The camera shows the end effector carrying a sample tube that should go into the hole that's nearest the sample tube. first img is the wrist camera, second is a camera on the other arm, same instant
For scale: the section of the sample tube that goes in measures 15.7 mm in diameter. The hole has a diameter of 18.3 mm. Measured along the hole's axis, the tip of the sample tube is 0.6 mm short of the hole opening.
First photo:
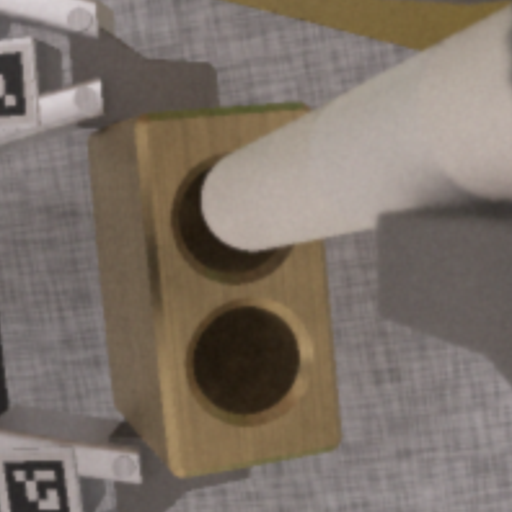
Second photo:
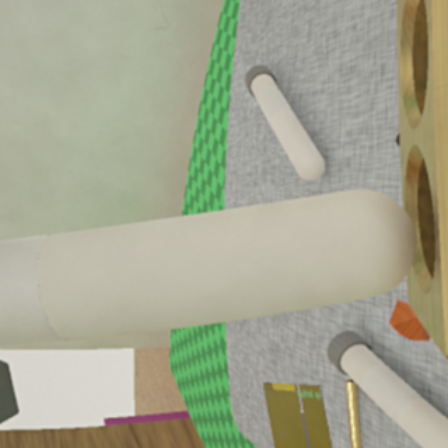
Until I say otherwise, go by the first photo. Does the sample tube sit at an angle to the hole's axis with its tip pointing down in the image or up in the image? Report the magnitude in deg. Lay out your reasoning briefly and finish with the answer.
Tip at (238, 204)
50 mm back along its center line: (359, 162)
If it were straight, that would be at (361, 210)
The difference has a component of 47.9 px up in the image
At about 8.6 px/mm, that's 47.9 / 8.6 = 5.6 mm
Its tail end leans asin(5.6 / 50) = 6° that way, so its tip points down in the image
Answer: down, 6 degrees
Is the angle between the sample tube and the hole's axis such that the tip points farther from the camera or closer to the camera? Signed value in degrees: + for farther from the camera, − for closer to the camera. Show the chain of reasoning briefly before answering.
Tip at (238, 204)
50 mm back along its center line: (359, 162)
If it were straight, that would be at (361, 210)
The difference has a component of 4.9 px closer to the camera
At about 7.95 px/mm, that's 4.9 / 7.95 = 0.6 mm
Its tail end leans asin(0.6 / 50) = 1° that way, so its tip points farther from the camera
Answer: +1
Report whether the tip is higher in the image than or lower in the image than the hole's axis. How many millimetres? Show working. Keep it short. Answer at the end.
Tip at (238, 204), hole at (236, 218)
Gap along the axis ≈ 0.6 mm
Pushed straight in, it lands at (237, 204)
Its miss has a component of 13.6 px up in the image
Scale that way ≈ 6.18 px/mm
Offset = 13.6 / 6.18 = 2.2 mm
Answer: higher, 2.2 mm
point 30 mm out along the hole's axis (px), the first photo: (300, 224)
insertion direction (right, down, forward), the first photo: [-0.31, 0.10, 0.95]
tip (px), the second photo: (414, 234)
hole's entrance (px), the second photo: (418, 219)
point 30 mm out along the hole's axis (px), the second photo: (210, 229)
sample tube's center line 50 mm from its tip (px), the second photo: (88, 284)
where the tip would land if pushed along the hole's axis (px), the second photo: (418, 233)
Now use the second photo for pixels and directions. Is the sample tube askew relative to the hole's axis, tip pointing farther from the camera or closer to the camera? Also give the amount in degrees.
closer, 1 degree
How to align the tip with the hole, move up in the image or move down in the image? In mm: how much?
up, 2.1 mm
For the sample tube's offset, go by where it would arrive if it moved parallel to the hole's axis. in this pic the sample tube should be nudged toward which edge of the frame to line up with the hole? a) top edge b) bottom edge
a
